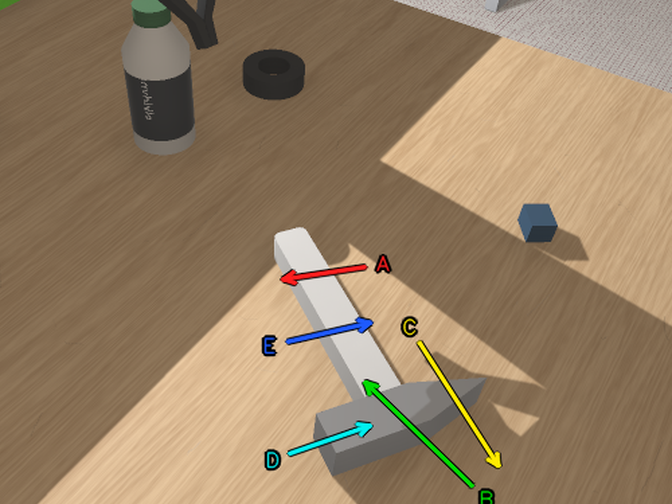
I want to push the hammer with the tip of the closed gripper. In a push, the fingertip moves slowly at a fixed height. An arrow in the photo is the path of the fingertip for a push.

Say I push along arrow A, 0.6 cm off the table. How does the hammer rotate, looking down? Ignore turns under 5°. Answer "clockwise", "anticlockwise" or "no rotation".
anticlockwise
